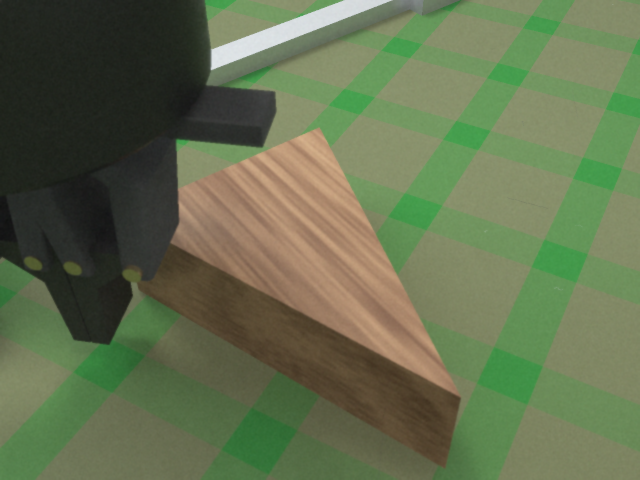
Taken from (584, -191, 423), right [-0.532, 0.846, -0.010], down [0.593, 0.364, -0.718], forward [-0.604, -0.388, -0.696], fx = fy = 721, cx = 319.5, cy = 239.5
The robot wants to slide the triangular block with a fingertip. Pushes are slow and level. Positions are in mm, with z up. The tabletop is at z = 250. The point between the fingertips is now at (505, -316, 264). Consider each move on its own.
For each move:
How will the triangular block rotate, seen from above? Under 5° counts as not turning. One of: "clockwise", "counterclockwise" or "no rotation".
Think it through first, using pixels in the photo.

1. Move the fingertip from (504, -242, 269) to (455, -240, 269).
Center of mass: (290, 269)
Path: (324, 425) to (422, 299)
Looking along the push, its line passes 40 mm right of the center of mass.
Pushing on the right turns it counterclockwise.
Answer: counterclockwise

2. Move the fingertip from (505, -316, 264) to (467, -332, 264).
Center of mass: (290, 269)
Path: (104, 317) to (152, 221)
Looking along the push, its line passes 50 mm left of the center of mass.
Pushing on the left turns it clockwise.
Answer: clockwise

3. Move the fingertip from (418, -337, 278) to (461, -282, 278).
Center of mass: (290, 269)
Path: (225, 110) to (285, 236)
The line of the push goes through the center of mass.
That leaves almost no lever to turn it.
Answer: no rotation
